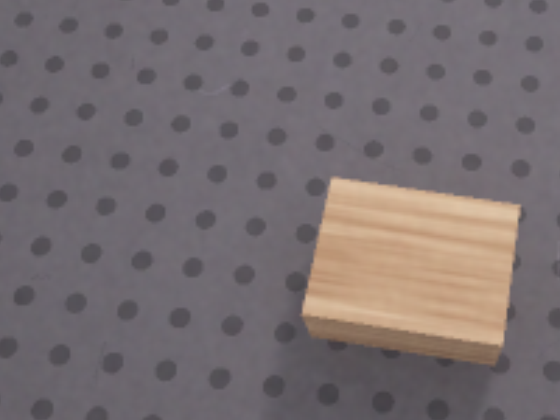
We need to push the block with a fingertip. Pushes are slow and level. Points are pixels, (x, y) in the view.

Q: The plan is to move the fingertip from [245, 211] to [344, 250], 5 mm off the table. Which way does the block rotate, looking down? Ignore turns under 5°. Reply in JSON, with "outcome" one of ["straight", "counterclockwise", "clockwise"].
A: {"outcome": "straight"}
